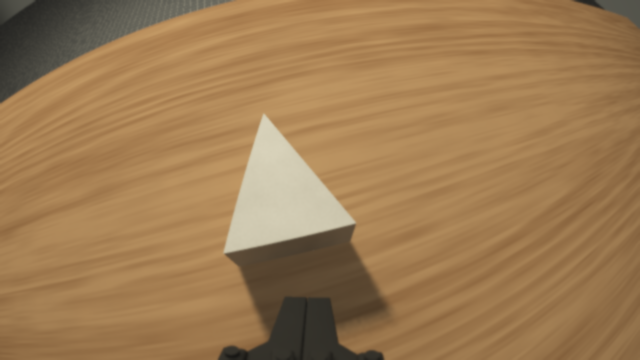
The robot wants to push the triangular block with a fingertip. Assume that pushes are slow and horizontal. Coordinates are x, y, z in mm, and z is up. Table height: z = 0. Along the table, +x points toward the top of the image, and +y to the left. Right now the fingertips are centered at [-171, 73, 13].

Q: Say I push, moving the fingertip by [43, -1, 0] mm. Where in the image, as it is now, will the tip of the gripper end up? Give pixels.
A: [310, 217]

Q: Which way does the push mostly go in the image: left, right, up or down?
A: up

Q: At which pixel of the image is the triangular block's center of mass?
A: [282, 201]

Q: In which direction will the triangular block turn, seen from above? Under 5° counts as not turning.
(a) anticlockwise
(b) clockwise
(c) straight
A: a
